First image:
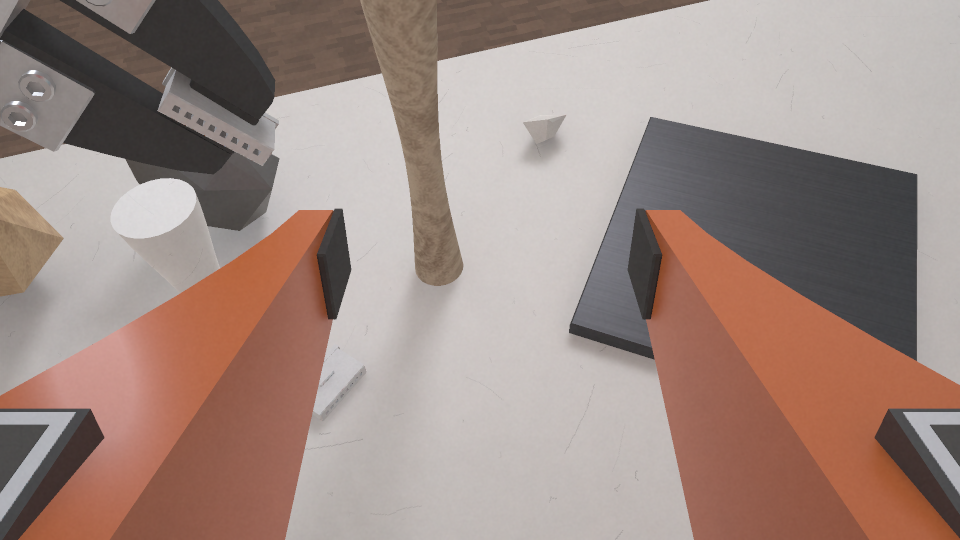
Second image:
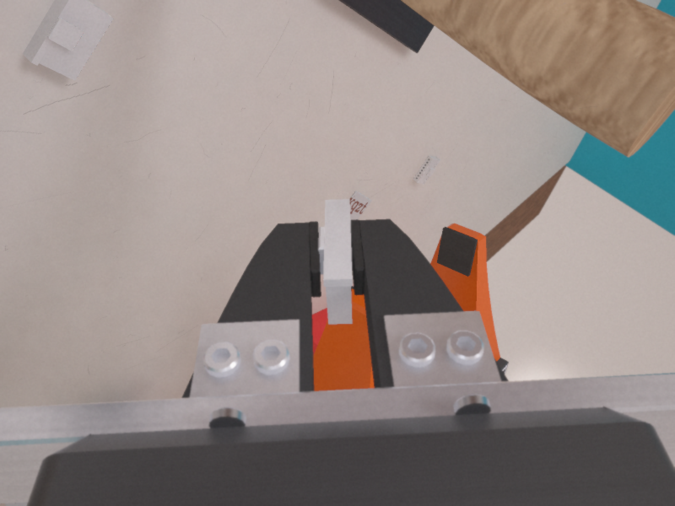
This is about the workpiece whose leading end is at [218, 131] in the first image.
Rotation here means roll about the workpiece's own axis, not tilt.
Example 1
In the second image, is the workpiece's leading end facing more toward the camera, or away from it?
Away
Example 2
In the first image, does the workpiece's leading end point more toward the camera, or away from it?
Toward
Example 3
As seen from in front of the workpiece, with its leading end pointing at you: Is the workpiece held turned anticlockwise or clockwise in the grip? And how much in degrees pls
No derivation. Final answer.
Anticlockwise, 3 deg
